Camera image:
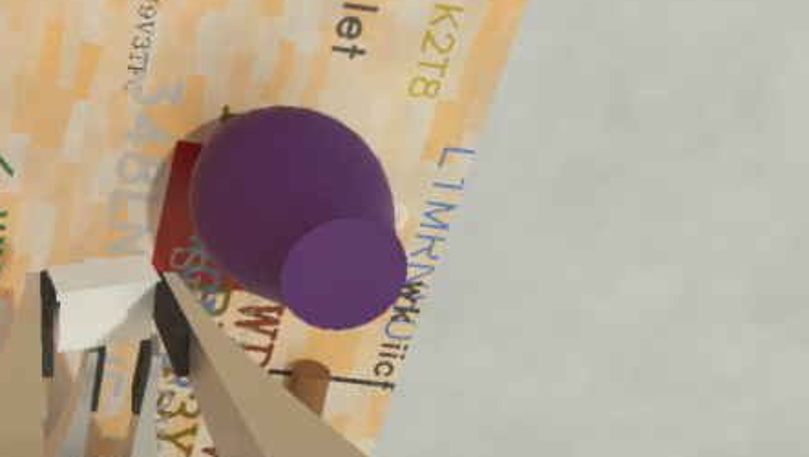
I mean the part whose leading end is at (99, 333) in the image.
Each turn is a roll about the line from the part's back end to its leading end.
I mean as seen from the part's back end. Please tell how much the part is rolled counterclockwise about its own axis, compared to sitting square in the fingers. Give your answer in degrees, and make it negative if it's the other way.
12
